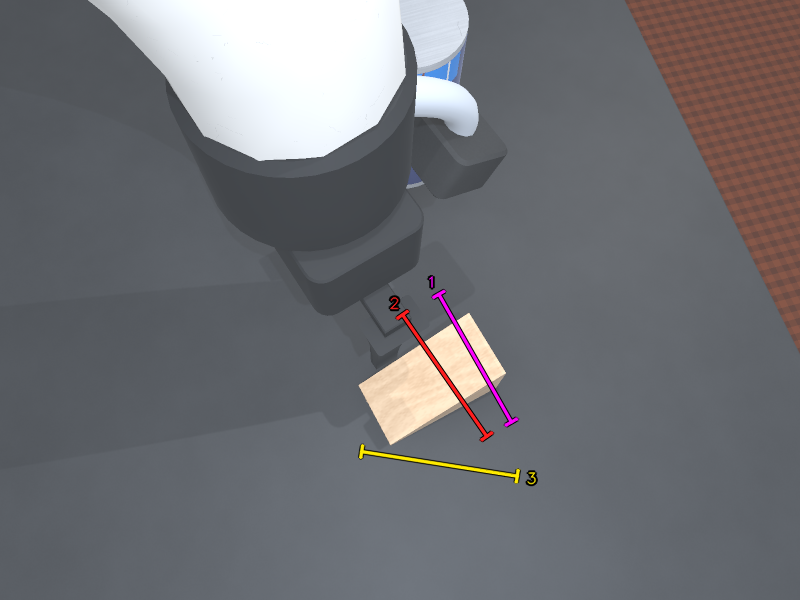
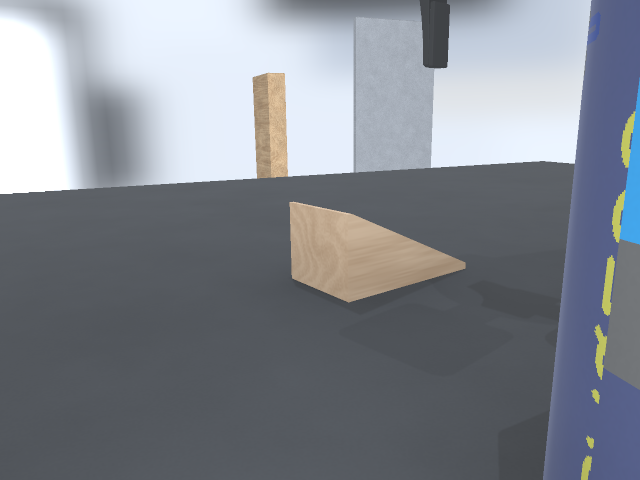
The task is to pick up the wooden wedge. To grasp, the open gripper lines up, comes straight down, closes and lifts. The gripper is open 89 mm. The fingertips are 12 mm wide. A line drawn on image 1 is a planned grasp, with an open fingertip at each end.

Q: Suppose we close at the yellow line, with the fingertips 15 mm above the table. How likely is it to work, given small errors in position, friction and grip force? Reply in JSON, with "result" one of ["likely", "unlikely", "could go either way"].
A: {"result": "unlikely"}
